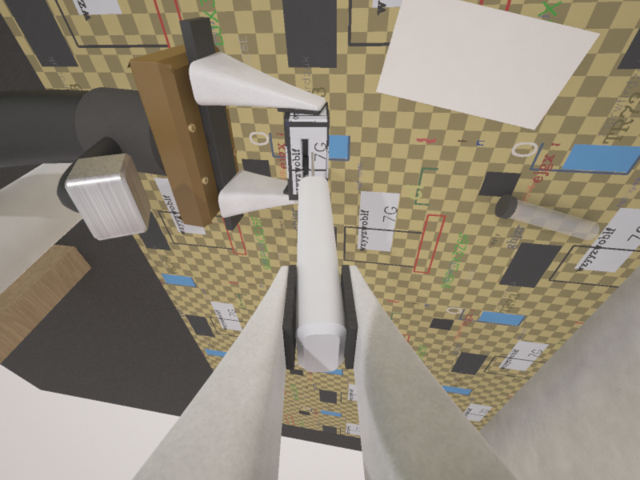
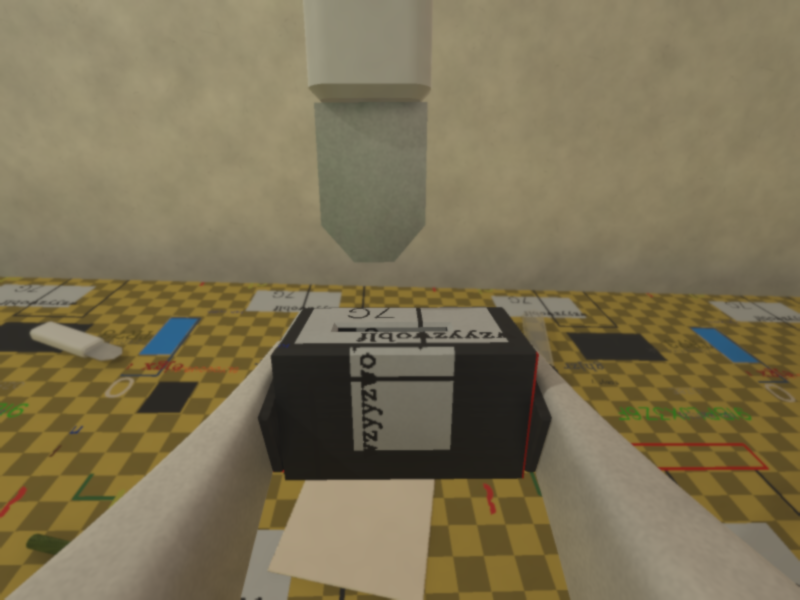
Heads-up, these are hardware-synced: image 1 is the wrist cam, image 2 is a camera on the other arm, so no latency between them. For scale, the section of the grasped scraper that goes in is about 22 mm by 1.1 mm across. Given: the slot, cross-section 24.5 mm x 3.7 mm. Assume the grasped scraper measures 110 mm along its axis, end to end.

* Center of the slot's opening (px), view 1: [305, 160]
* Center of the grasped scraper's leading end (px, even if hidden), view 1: [312, 164]
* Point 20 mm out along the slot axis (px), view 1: [304, 177]
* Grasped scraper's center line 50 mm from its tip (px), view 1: [314, 220]
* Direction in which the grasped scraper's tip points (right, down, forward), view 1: [-0.04, -0.64, 0.77]
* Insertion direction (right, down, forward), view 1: [-0.01, -0.64, 0.77]
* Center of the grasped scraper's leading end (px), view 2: [374, 262]
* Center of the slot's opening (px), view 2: [392, 326]
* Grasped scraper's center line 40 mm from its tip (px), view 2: [369, 53]
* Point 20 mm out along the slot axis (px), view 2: [391, 235]
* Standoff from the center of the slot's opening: 13.6 mm
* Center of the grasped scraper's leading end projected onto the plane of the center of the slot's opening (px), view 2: [375, 320]
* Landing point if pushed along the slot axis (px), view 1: [312, 154]

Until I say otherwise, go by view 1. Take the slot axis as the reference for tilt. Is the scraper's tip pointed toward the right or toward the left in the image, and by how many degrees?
Toward the left, 1.6°

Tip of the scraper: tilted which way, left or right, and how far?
1.6° to the left

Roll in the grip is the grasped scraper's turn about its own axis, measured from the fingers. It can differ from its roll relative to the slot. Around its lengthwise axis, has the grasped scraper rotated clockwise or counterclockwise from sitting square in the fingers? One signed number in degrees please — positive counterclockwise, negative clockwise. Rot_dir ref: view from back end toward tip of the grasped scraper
0.0

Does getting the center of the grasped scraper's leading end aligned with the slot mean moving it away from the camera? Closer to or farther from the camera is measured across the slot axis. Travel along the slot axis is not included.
Yes

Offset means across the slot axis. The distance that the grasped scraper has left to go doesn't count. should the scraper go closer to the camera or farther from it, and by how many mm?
farther from the camera, 4.1 mm

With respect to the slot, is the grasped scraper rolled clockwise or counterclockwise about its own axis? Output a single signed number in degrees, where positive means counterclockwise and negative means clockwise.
0.0

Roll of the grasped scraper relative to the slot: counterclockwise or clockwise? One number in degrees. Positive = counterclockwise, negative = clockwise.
0.0

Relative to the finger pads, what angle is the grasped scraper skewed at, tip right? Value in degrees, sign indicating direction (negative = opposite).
-1.6
